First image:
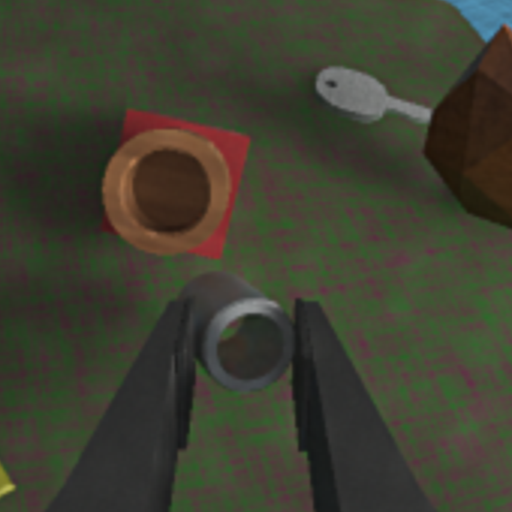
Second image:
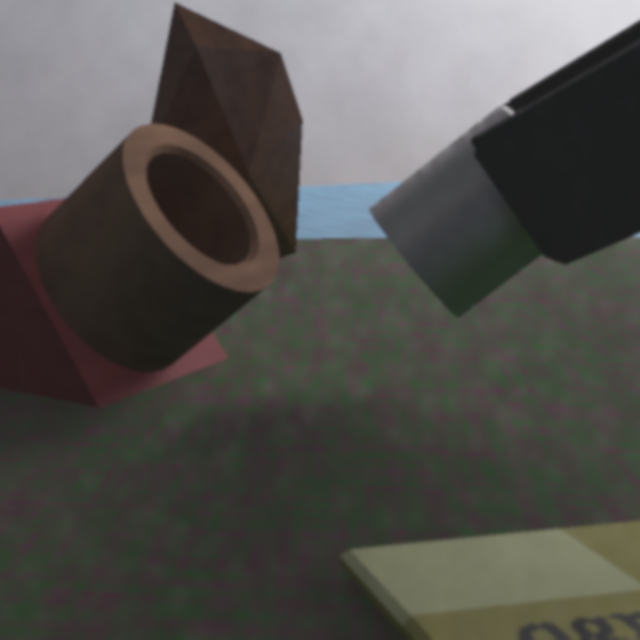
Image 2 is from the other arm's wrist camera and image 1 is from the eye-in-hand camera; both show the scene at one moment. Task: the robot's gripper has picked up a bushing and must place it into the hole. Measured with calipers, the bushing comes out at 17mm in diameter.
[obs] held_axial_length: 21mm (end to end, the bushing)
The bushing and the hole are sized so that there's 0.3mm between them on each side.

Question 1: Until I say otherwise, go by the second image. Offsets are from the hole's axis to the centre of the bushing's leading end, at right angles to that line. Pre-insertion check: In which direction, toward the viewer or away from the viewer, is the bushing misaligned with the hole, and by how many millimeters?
Away from the viewer, 11 mm

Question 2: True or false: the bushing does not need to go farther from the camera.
True

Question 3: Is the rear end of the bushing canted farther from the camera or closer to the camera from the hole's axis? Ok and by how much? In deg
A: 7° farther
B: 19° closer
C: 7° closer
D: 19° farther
D

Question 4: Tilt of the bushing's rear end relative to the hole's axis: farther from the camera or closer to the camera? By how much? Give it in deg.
19° farther
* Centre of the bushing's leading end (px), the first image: [215, 313]
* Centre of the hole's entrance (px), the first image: [165, 192]
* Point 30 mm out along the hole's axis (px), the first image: [146, 209]
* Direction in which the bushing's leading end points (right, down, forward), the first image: [-0.35, -0.22, 0.91]
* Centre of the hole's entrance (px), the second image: [202, 203]
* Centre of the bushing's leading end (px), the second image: [412, 262]
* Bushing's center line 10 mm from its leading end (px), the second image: [475, 213]
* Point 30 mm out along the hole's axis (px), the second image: [369, 51]
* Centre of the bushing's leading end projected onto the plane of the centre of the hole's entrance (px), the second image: [347, 312]
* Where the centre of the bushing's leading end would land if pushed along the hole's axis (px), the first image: [217, 299]

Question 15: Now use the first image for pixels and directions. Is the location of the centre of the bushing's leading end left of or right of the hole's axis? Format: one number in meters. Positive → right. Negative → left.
0.011

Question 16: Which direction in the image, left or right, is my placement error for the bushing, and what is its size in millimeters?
Right, 11 mm
